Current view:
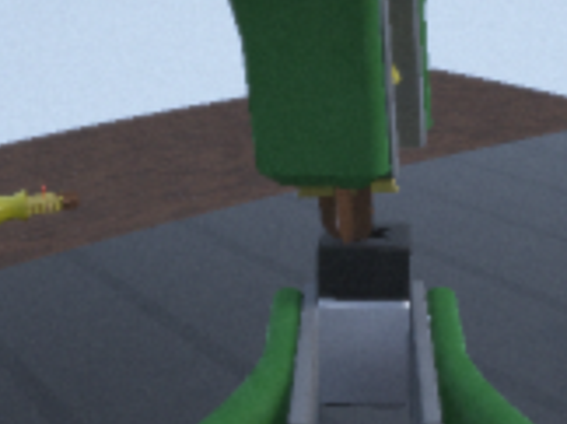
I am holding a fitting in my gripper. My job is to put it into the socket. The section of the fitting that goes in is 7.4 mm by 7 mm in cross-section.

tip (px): (351, 235)
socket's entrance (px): (365, 233)
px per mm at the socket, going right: 7.4
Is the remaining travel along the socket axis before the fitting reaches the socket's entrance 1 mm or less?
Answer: yes
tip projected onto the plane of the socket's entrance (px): (351, 239)
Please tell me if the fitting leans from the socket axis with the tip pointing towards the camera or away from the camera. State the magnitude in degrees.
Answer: 6° away
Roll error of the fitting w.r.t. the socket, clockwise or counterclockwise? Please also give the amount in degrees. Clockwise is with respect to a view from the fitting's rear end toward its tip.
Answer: Can't tell exactly from this view: probably between 17° clockwise and 13° counterclockwise. I'd look again from closer, or from another side.
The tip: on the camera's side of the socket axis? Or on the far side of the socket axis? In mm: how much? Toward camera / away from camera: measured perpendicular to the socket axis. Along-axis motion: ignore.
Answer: 3 mm to the camera's side
